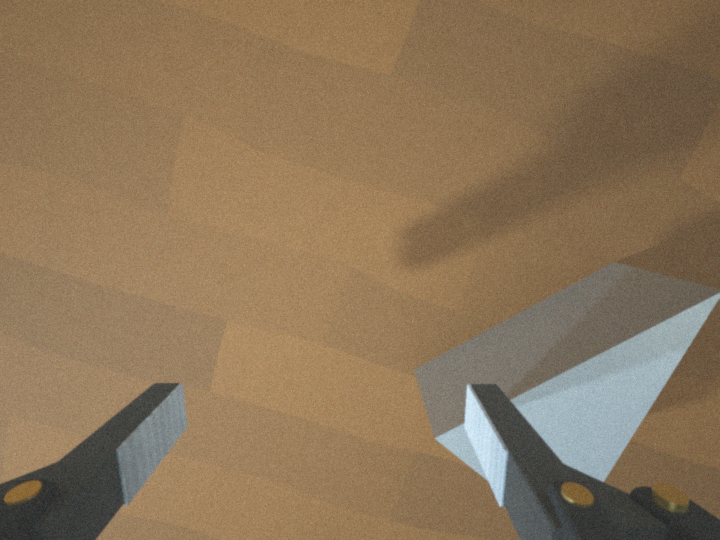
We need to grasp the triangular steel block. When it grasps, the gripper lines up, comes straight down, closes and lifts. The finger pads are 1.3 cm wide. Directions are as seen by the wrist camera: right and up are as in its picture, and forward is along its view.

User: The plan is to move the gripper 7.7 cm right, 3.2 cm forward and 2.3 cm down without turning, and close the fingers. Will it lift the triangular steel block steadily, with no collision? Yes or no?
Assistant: No

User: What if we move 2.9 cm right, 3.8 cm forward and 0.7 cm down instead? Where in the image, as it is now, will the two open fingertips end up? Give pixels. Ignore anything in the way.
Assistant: (309, 385) and (513, 385)

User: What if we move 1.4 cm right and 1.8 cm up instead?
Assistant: (234, 341) and (515, 341)

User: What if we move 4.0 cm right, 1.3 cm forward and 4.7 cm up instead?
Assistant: (331, 239) and (578, 239)

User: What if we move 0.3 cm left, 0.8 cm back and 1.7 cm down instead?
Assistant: (161, 482) and (464, 483)
